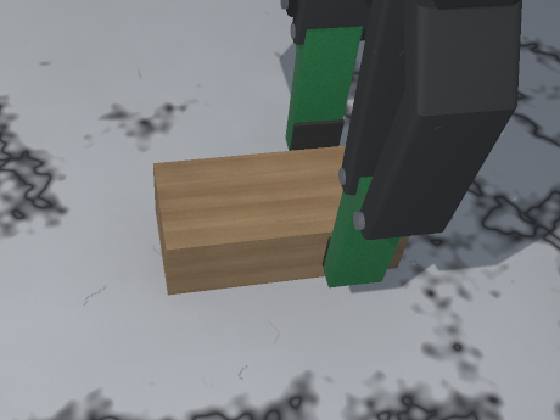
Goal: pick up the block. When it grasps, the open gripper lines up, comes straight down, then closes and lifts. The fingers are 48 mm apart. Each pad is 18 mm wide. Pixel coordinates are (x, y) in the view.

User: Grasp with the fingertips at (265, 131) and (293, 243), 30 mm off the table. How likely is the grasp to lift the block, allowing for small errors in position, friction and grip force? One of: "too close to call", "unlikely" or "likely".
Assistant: unlikely
